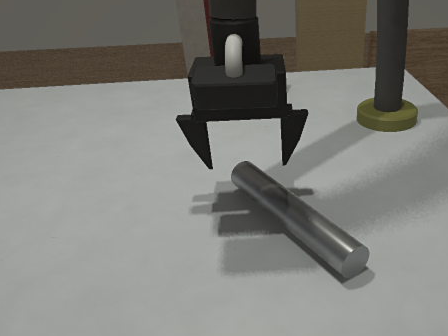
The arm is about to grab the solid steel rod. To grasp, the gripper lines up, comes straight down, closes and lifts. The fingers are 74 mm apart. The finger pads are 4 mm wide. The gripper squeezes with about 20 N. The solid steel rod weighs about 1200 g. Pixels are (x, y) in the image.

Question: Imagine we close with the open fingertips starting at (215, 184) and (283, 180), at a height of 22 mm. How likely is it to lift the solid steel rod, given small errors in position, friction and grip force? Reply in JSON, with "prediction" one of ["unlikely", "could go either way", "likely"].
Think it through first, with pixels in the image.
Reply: Way in: clear.
The fingers overlap it by 11 mm from their tips.
They meet a corner or a slope.
That's too steep for friction to hold.
Answer: {"prediction": "unlikely"}
